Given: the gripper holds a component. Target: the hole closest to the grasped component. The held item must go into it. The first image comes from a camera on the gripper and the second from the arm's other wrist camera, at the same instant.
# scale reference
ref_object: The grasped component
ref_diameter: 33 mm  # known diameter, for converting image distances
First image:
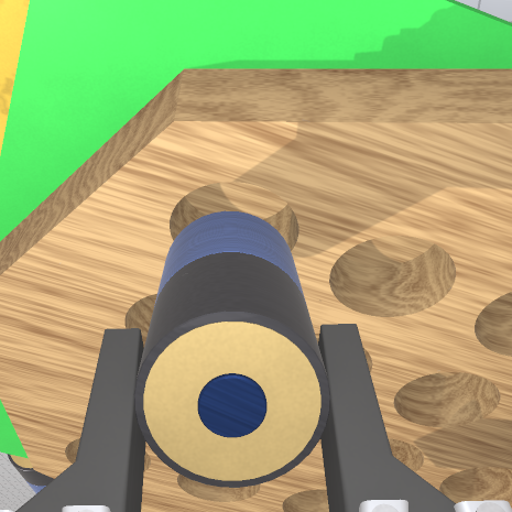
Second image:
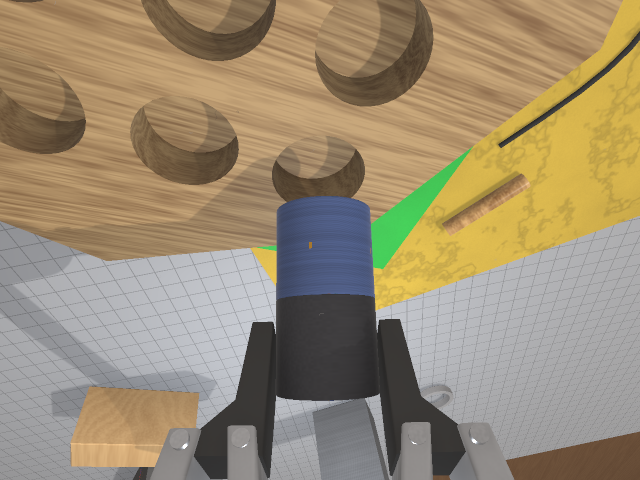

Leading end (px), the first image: (229,273)
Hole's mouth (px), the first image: (233,230)
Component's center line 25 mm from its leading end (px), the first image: (230,314)
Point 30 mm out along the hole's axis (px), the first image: (227,318)
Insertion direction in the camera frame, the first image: [0.07, -0.67, 0.74]
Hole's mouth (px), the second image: (318,176)
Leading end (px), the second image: (323,211)
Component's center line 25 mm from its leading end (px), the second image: (325,281)
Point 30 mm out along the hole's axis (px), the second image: (326,233)
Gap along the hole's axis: 0.017 m
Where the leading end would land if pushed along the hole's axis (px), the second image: (319,180)
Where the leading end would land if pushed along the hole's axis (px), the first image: (233,224)

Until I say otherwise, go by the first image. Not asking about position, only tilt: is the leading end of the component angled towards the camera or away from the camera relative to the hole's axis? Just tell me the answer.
Away

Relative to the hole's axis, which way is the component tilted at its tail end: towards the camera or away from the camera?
Towards

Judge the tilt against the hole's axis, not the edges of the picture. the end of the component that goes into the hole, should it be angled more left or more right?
right

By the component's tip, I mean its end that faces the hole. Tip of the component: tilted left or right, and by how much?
Left by 2.0°

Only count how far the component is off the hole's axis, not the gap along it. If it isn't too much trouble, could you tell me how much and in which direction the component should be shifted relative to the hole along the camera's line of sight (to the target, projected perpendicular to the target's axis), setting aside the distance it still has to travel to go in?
2 mm away from the camera

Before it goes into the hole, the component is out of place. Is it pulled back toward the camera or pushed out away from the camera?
Pulled back
